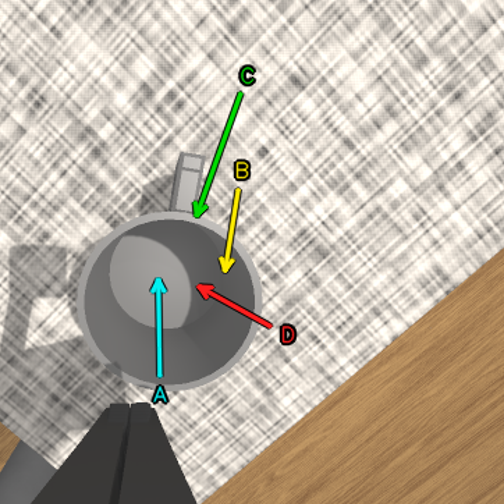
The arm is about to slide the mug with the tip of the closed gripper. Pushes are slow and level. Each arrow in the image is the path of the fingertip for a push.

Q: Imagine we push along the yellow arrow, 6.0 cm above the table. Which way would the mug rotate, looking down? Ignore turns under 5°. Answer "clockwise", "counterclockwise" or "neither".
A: clockwise
